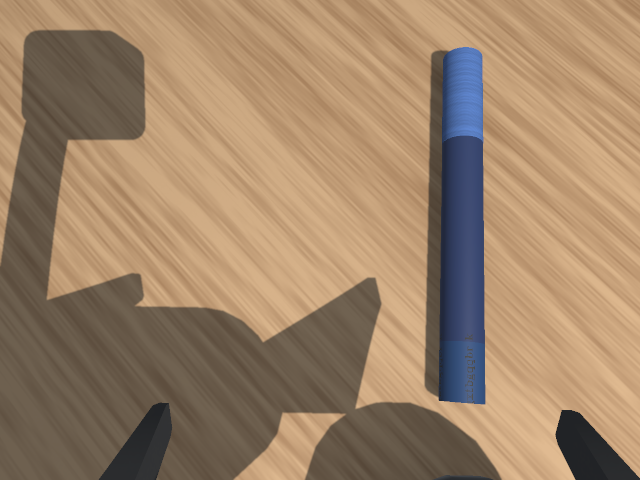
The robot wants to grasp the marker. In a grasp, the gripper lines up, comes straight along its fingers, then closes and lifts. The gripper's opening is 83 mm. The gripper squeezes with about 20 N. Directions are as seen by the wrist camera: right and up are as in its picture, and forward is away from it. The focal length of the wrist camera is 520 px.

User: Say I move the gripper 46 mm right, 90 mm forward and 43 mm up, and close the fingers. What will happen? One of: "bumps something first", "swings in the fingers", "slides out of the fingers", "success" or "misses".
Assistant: success
